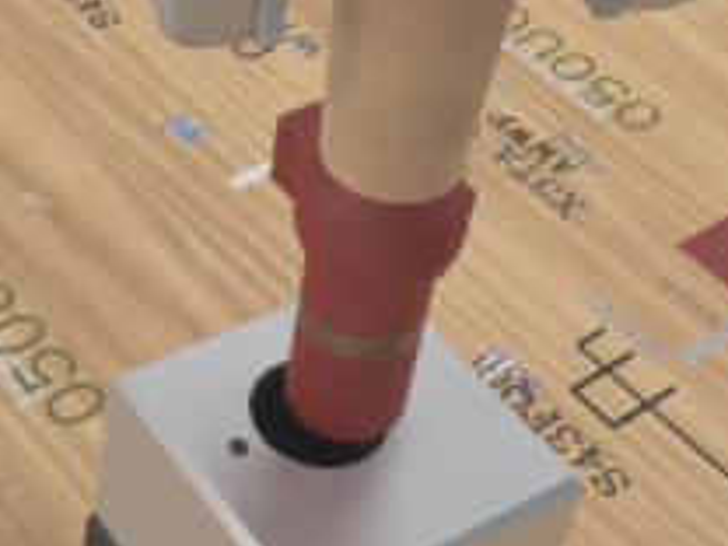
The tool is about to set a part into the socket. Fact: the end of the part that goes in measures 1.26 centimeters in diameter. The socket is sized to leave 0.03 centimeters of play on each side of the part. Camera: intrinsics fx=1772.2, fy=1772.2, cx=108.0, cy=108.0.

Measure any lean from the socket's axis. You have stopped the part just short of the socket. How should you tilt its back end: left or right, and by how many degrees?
Right, 2°

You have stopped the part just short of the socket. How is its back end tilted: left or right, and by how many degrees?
Left, 2°

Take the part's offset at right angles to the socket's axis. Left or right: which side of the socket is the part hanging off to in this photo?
right

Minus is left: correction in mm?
-2 mm

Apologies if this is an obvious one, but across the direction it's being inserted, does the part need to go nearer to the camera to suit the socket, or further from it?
nearer

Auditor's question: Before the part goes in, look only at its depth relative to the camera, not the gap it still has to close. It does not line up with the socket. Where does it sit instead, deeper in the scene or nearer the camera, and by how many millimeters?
Deeper in the scene, 2 mm

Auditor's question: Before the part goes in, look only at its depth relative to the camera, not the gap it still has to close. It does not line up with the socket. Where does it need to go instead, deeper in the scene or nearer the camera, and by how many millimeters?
Nearer the camera, 2 mm
